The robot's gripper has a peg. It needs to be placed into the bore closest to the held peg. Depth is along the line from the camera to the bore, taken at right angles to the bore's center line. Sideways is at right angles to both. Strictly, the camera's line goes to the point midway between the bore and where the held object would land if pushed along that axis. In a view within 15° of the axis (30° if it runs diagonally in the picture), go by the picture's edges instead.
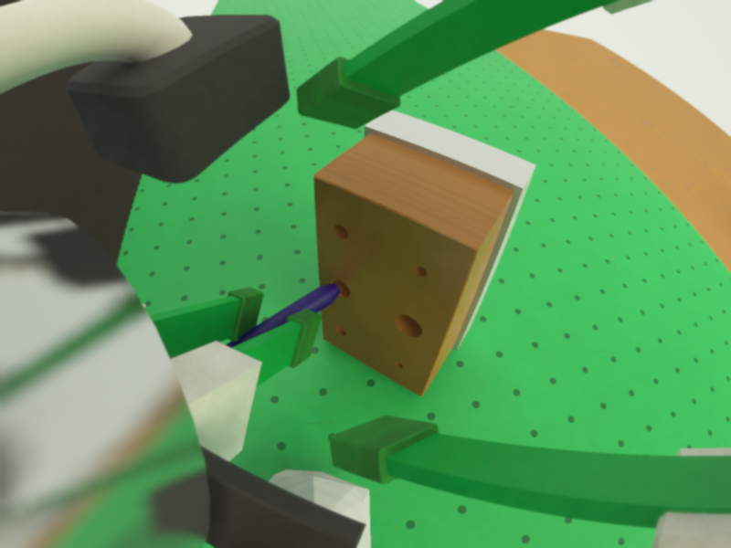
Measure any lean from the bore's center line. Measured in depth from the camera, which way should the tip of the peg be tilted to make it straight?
Away from the camera

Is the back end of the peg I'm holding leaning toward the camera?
No.

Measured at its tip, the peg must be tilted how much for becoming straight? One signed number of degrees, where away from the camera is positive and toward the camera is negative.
+19°

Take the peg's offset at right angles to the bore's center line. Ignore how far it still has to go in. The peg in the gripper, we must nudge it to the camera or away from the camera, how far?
Away from the camera, 3.3 mm.

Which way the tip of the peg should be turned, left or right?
It should be turned to the left.
